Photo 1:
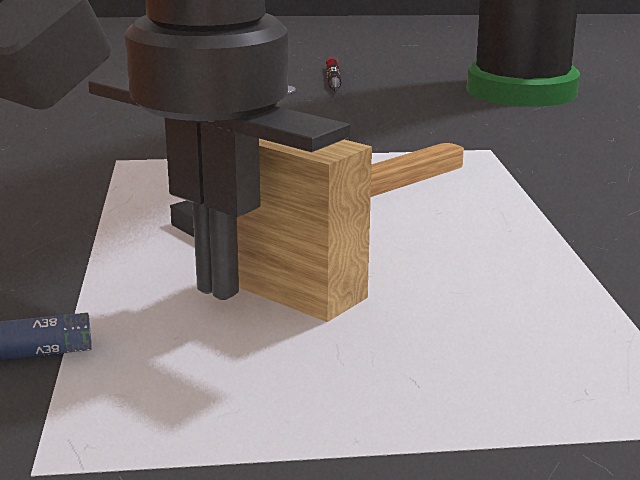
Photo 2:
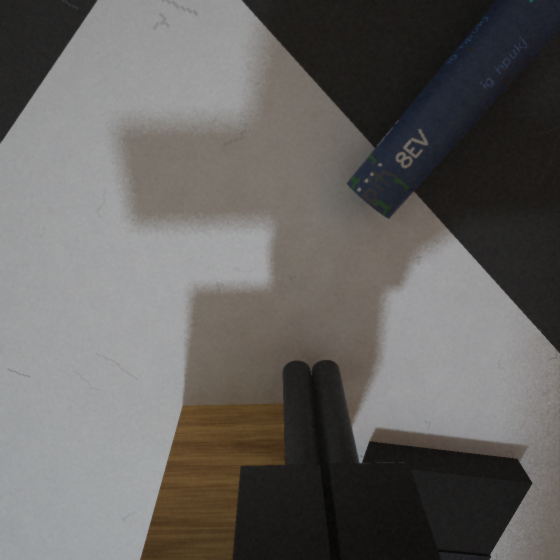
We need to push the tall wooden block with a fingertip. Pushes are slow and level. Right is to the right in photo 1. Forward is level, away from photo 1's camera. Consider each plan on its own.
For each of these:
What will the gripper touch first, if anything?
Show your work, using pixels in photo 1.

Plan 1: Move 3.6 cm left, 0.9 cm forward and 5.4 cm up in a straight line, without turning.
Path of the gripper's tip: [218, 292] to [134, 175]
Height above the table: 0.7 cm to 6.1 cm
Nothing is in the way.
Answer: Nothing

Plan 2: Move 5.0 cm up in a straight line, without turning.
Path of the gripper's tip: [218, 292] to [213, 192]
Height above the table: 0.7 cm to 5.7 cm
Nothing is in the way.
Answer: Nothing

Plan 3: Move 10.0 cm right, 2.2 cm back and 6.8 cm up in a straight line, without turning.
Path of the gripper's tip: [218, 292] to [449, 170]
Height above the table: 0.7 cm to 7.5 cm
After 3.4 cm, a finger hits the tall wooden block at [289, 160].
Answer: The tall wooden block
